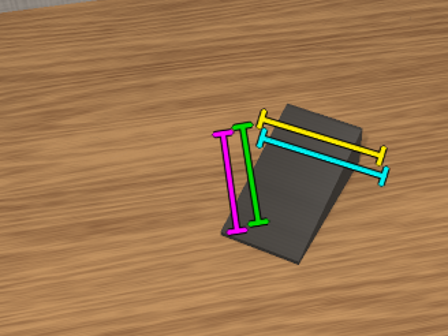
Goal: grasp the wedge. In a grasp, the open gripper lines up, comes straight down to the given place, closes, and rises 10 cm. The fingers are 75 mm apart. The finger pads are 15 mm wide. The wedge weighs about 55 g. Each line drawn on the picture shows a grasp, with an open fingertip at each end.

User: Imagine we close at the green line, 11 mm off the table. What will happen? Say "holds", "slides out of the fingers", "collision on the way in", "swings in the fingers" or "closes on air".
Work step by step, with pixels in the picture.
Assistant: Open fingertips: [242, 126] and [258, 222]
Way in: clear.
The fingers overlap it by 6 mm from their tips.
They meet a corner or a slope.
That's too steep for friction to hold.
Answer: slides out of the fingers
